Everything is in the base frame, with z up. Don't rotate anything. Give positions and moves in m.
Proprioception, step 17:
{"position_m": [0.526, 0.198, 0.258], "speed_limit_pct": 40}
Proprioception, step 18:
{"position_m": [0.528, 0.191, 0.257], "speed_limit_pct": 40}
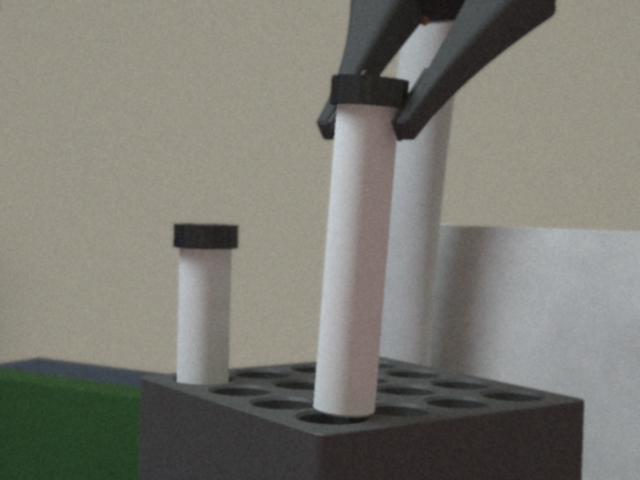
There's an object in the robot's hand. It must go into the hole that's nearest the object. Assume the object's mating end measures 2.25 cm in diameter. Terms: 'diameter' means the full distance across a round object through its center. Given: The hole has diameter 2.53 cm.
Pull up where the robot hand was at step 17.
[0.526, 0.198, 0.258]
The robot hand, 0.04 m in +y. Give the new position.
[0.528, 0.231, 0.257]
